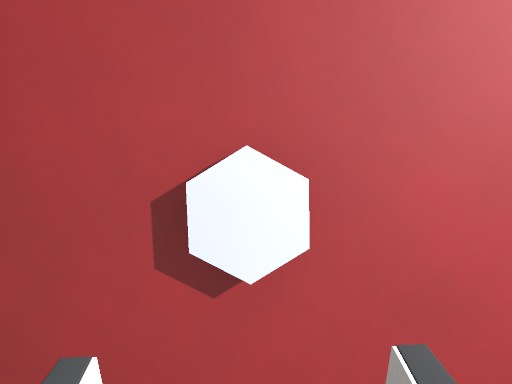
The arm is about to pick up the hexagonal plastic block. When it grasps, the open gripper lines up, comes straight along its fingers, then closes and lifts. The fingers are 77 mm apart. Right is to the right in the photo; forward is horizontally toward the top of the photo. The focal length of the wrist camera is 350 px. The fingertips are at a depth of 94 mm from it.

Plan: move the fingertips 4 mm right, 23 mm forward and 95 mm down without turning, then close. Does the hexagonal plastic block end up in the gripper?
No

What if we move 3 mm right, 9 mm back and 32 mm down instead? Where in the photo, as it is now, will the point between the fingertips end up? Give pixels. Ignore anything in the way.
[253, 341]

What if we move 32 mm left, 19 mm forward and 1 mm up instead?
[120, 307]
